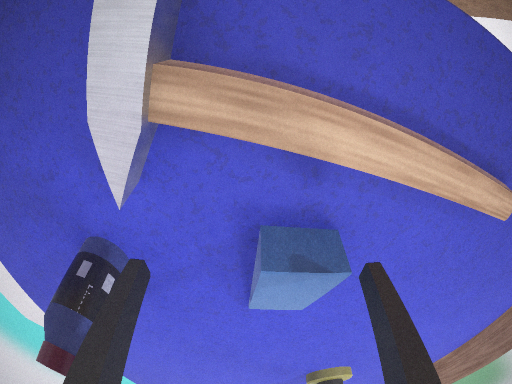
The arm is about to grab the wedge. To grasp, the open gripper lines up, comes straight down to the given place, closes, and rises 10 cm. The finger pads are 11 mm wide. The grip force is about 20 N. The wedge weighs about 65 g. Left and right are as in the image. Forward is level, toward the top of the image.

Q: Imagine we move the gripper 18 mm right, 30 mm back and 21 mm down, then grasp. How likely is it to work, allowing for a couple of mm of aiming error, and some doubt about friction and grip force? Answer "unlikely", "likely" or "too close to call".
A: likely

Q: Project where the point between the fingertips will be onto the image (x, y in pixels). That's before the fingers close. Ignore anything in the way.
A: (287, 273)

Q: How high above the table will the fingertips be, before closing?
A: 19 mm

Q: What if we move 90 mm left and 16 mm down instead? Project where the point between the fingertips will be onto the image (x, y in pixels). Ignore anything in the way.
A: (86, 234)

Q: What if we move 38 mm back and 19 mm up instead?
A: (254, 348)

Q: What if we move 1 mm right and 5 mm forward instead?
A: (257, 266)

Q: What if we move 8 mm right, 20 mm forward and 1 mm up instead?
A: (279, 240)

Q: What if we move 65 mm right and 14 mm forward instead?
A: (412, 242)

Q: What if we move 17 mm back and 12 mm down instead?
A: (255, 274)
